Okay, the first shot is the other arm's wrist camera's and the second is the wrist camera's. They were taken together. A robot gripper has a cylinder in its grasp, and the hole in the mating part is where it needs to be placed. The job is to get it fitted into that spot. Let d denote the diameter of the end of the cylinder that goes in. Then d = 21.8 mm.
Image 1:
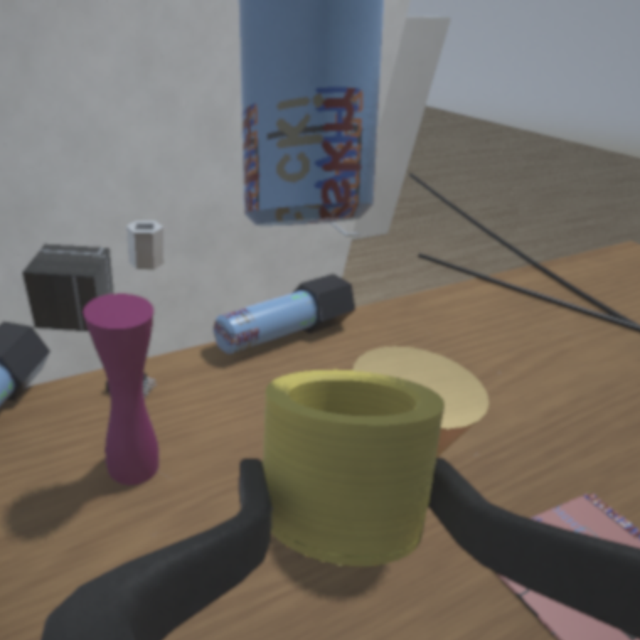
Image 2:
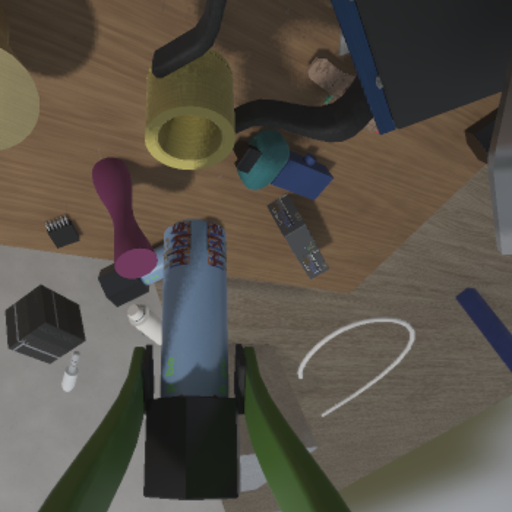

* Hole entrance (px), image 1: (350, 392)
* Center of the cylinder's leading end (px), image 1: (306, 222)
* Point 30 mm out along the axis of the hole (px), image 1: (367, 221)
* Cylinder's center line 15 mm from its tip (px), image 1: (308, 125)
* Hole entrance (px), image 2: (190, 140)
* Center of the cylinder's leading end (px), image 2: (195, 230)
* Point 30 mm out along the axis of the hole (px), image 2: (189, 214)
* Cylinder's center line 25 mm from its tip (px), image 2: (194, 298)
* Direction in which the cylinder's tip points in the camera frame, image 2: [0.00, -0.96, 0.28]
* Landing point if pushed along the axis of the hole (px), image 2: (194, 159)
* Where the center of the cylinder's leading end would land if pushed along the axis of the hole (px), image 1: (297, 386)
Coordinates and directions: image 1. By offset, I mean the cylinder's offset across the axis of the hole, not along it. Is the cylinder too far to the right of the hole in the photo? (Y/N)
N
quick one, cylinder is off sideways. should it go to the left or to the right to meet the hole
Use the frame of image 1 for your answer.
to the right
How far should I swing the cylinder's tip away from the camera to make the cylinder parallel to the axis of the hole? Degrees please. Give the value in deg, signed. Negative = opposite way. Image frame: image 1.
1
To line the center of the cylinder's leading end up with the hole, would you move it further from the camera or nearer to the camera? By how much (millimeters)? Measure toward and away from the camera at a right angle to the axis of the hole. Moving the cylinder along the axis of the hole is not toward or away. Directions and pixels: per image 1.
2 mm nearer
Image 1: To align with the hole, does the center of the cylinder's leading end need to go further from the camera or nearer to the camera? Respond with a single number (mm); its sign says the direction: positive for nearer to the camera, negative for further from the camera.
2
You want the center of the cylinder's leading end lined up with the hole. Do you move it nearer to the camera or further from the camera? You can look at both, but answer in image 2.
Nearer
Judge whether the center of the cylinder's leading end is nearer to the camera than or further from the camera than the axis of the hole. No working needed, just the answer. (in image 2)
Further
